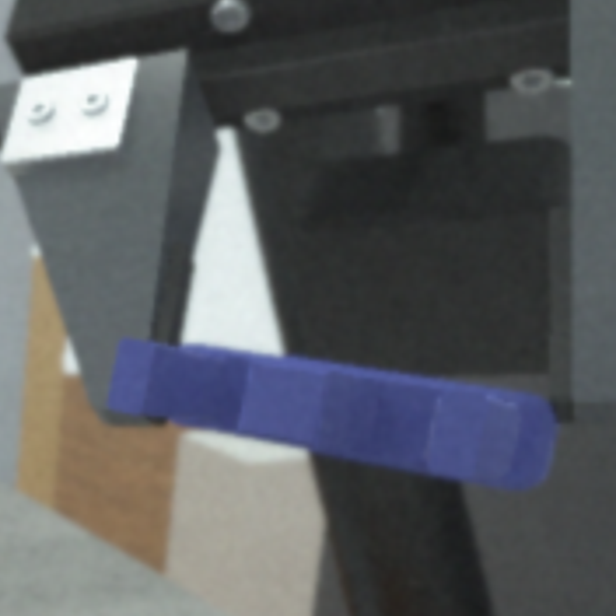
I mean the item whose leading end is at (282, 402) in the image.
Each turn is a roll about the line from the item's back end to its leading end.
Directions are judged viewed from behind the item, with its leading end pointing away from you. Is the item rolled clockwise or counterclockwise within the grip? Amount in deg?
Counterclockwise, 12 deg

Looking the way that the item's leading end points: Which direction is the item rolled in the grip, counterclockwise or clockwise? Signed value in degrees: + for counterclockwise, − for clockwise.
+12
